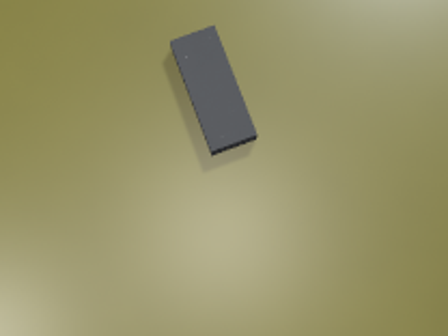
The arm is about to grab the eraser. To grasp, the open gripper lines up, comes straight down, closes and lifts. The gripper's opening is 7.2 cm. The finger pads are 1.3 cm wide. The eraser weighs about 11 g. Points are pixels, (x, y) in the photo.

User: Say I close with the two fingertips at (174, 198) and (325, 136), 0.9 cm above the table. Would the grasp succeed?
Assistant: No
